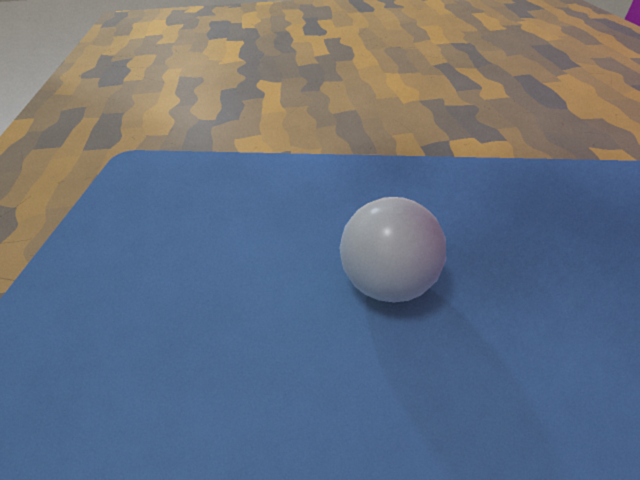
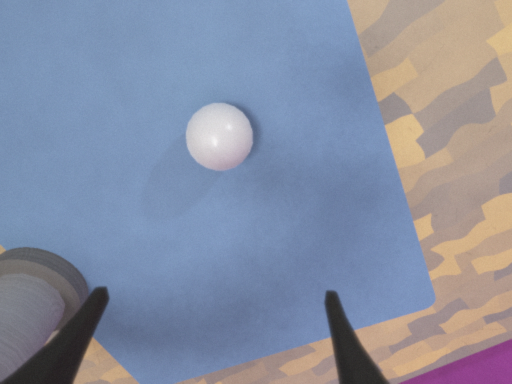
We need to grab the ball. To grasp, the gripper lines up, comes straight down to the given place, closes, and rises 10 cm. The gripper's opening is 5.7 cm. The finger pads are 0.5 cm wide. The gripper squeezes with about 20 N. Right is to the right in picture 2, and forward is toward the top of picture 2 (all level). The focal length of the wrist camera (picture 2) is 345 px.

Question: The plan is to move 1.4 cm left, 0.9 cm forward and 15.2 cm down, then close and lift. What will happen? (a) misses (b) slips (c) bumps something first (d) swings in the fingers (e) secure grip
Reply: b
